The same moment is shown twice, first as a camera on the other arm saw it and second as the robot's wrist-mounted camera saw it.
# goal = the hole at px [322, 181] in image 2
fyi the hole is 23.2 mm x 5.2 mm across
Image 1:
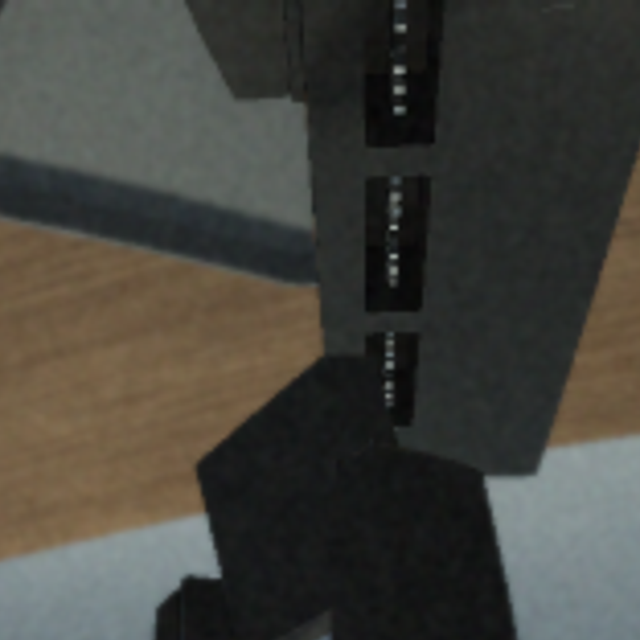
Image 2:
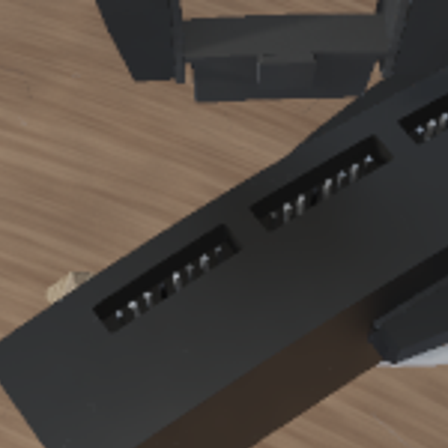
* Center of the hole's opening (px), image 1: x=395, y=249
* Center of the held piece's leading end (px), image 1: x=277, y=411
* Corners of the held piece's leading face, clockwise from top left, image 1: x=191, y=464, x=321, y=352, x=376, y=353, x=241, y=461
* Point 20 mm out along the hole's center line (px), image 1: x=414, y=460
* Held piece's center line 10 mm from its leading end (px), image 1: x=306, y=523
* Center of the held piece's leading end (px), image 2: x=278, y=83
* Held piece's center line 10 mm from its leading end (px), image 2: x=282, y=58
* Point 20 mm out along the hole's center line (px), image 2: x=332, y=116
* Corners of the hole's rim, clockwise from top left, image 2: x=247, y=207, x=374, y=133, x=395, y=158, x=268, y=233
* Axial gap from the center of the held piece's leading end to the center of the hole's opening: 14.6 mm
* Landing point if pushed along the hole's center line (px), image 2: x=276, y=132
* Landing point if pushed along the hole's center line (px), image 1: x=268, y=261

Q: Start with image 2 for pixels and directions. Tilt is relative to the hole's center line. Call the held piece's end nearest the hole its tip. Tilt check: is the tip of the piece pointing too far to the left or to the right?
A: left

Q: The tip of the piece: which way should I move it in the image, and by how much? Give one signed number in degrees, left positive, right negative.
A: -2°

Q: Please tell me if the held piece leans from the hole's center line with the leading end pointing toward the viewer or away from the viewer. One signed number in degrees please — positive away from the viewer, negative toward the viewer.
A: 11

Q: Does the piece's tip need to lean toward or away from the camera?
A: It needs to lean toward the camera.

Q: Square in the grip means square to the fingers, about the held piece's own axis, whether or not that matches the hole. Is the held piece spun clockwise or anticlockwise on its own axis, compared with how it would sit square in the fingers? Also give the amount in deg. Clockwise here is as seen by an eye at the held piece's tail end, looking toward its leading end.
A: 0 degrees

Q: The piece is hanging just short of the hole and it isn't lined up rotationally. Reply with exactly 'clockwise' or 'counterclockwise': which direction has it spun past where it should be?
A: clockwise

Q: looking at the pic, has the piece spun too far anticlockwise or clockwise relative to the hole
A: clockwise

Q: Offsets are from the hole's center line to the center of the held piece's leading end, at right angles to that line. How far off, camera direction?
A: 7.7 mm too far from the camera.
